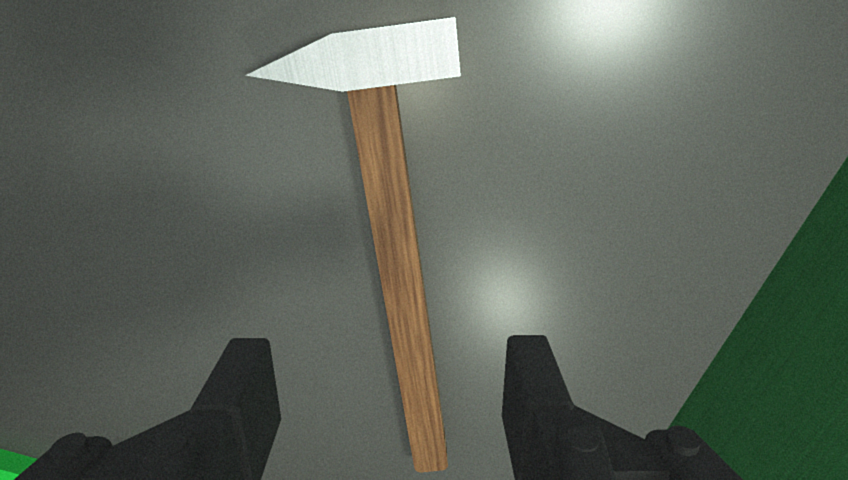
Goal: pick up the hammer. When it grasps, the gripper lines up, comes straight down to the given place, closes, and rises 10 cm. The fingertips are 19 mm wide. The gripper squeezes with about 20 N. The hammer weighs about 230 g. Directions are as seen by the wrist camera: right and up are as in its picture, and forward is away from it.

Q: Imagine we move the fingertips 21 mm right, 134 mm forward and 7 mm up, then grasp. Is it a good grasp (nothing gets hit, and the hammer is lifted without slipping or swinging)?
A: No.
